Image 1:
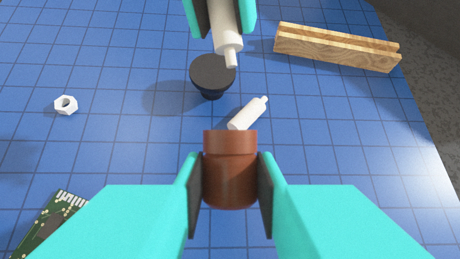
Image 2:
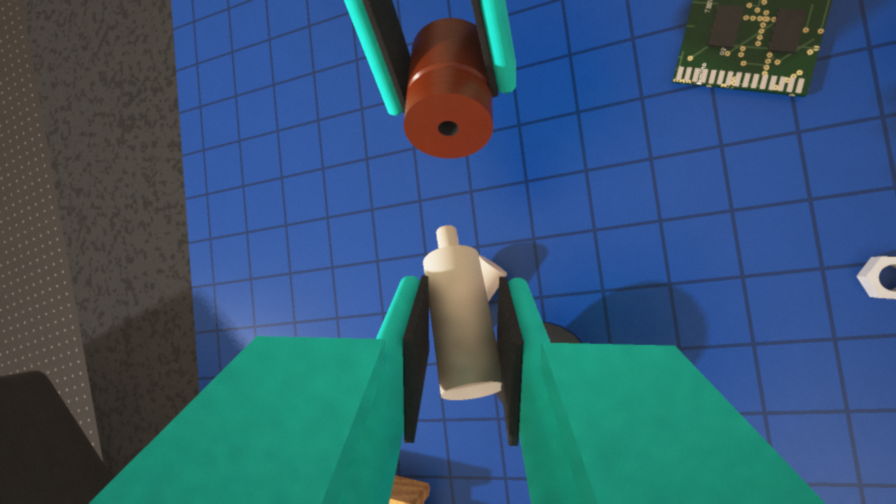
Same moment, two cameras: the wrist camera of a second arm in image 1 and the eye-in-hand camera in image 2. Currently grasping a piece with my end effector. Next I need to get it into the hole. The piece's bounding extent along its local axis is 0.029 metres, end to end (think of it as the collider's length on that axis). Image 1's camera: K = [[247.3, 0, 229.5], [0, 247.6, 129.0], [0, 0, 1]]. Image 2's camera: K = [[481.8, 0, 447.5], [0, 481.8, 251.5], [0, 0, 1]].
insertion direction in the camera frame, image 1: [0.00, 1.00, -0.01]
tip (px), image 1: (232, 66)
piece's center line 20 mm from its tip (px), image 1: (222, 11)
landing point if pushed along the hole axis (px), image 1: (232, 130)
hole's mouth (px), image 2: (448, 128)
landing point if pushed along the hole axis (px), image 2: (449, 141)
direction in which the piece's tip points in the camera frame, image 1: [0.16, 0.98, -0.07]
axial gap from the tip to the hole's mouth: 21.9 mm
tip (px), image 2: (446, 230)

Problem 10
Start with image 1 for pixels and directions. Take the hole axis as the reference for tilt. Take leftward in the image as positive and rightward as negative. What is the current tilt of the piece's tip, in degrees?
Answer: -9°

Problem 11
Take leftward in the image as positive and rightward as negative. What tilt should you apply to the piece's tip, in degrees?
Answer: 9°

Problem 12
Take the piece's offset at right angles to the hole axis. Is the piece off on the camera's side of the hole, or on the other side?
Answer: the other side

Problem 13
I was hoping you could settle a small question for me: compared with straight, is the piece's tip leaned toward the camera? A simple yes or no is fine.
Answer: Yes

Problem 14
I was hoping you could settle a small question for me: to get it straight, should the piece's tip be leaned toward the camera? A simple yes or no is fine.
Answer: No
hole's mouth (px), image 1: (230, 130)
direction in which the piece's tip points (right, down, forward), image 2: [-0.14, -0.86, 0.49]
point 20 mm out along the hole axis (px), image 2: (444, 210)

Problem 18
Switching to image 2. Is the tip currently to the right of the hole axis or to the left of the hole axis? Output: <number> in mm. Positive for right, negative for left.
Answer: 0.5
